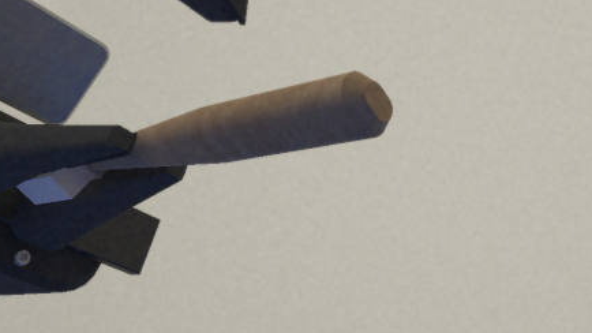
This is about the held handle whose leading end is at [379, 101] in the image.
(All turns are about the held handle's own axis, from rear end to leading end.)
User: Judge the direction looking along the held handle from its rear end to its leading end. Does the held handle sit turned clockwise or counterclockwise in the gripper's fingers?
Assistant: counterclockwise
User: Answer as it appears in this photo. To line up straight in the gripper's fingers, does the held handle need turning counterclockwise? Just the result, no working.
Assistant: yes
